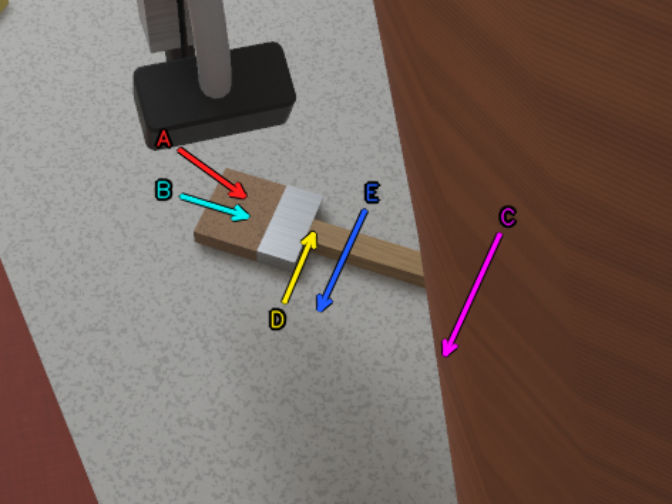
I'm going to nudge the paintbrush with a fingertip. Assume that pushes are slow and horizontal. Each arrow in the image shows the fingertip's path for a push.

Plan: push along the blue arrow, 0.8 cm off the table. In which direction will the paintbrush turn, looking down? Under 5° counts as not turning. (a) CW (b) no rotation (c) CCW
a

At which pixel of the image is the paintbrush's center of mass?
[312, 235]

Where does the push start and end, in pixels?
From [364, 211] to [320, 309]
